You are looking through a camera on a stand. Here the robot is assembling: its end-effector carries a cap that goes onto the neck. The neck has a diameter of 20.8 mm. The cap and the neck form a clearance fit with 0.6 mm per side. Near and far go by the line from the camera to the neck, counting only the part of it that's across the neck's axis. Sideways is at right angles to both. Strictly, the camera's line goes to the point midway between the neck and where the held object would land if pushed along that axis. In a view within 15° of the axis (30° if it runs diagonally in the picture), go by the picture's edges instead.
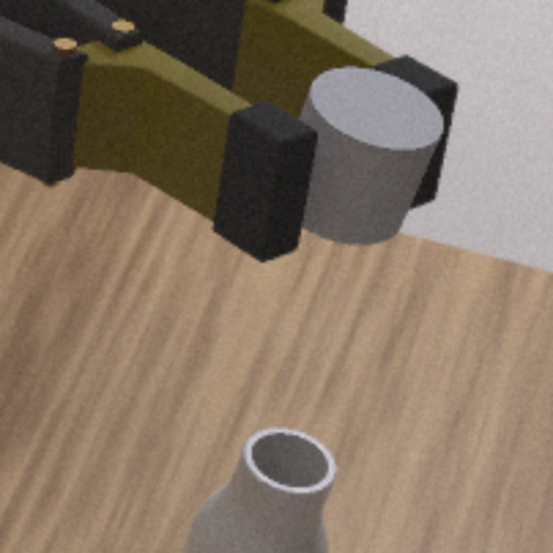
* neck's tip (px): (289, 460)
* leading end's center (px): (337, 204)
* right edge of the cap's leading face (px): (400, 227)
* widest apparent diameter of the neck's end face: 93 px
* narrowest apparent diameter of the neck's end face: 60 px
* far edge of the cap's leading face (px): (350, 170)
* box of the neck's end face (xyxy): [244, 428, 335, 492]
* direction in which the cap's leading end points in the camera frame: [-0.17, 0.67, 0.72]
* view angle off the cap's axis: 57.8°
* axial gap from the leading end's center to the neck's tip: 6.5 cm
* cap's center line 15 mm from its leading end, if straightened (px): (359, 143)
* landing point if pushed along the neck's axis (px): (251, 441)
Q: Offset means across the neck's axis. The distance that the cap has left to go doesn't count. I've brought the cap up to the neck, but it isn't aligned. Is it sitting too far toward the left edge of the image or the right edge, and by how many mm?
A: The left edge, 9 mm
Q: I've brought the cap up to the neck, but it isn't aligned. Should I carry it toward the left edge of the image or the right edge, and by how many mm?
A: The right edge, 9 mm
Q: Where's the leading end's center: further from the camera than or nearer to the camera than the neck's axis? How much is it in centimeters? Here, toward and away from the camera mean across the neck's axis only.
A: 0.2 cm further
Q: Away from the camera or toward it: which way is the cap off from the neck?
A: away
